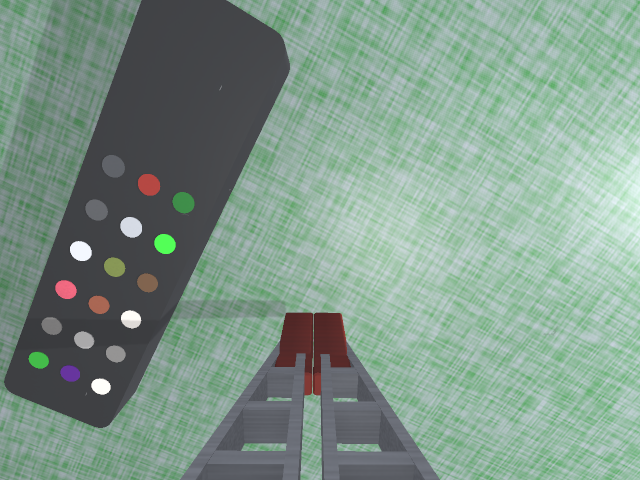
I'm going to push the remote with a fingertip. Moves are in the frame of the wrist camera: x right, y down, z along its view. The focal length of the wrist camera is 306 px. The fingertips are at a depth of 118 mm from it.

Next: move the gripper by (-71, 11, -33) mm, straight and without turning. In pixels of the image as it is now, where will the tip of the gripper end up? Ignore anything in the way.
(53, 391)

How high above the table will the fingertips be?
45 mm

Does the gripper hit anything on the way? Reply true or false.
false
